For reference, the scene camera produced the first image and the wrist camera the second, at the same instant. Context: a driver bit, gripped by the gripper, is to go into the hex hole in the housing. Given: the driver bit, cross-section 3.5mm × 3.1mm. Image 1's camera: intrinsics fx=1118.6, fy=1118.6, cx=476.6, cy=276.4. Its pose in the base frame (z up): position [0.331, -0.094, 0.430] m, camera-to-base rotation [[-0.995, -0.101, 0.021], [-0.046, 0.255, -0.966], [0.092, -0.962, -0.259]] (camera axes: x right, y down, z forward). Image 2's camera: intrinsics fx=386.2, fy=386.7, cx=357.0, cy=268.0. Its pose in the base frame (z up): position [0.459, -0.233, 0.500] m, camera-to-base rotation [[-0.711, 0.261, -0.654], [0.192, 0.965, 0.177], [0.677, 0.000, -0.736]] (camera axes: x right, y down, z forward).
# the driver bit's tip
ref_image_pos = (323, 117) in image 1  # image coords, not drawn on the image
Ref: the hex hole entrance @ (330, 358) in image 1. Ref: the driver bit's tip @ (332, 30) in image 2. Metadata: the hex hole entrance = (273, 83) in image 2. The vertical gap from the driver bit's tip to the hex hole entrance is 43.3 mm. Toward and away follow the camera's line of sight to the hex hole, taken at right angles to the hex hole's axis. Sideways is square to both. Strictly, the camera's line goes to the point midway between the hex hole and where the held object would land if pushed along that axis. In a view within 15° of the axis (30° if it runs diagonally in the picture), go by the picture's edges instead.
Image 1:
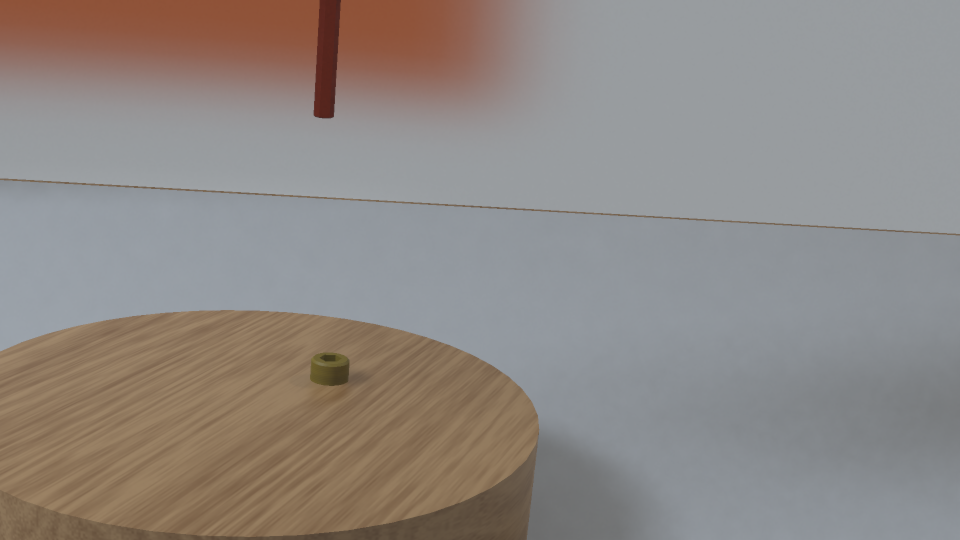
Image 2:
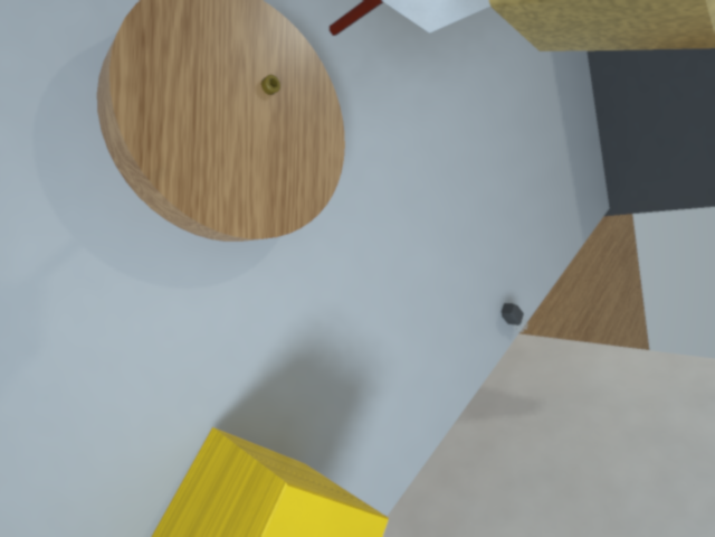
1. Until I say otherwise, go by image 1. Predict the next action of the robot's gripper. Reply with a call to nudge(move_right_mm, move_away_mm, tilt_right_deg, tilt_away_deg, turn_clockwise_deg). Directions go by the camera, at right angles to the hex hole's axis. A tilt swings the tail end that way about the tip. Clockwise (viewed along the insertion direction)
nudge(3.7, -1.7, 0, 0, 2)

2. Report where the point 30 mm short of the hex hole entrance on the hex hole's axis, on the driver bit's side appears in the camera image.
(340, 196)

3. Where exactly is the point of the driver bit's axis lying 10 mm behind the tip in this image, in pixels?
(327, 58)

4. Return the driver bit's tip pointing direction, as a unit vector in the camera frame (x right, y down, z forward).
[-0.09, 0.96, 0.26]

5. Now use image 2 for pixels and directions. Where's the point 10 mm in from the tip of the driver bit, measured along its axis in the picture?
(353, 15)

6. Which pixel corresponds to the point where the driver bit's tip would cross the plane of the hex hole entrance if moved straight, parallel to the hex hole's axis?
(264, 79)

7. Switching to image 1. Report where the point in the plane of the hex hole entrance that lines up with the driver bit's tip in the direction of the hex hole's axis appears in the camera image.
(310, 354)

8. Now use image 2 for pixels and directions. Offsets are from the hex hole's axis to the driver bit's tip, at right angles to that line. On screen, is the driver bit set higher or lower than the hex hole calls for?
higher

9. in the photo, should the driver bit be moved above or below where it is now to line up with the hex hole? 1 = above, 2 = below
2

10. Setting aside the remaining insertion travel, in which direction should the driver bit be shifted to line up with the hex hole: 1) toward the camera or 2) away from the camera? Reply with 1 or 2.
2

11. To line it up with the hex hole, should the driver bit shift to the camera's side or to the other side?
the other side
